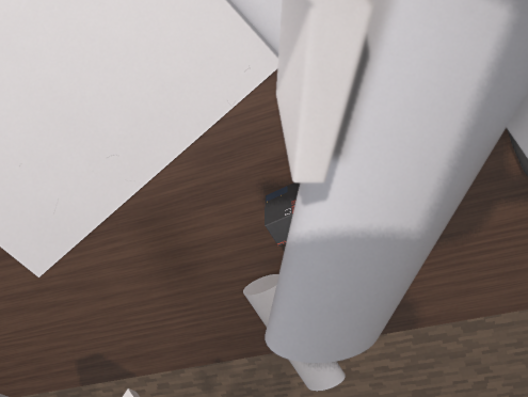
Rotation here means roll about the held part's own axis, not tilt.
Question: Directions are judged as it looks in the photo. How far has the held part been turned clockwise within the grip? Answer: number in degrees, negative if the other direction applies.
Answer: -8

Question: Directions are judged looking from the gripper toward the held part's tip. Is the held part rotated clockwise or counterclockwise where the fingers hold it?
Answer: counterclockwise

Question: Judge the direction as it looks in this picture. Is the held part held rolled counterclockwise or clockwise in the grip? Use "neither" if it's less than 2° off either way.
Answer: counterclockwise
